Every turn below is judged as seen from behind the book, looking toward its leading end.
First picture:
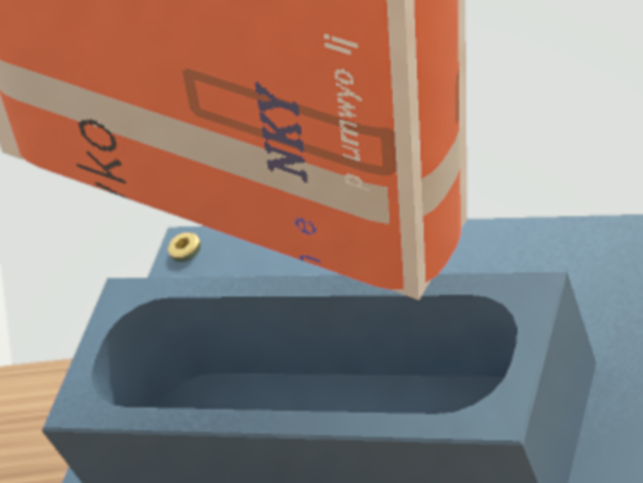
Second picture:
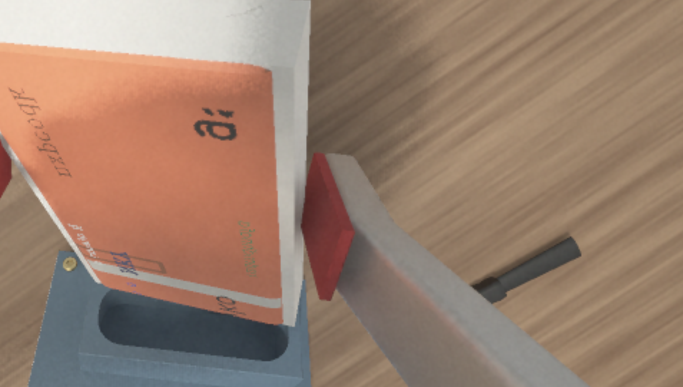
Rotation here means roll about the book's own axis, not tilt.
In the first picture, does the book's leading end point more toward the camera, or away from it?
away

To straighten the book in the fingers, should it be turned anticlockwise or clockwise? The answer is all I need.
anticlockwise
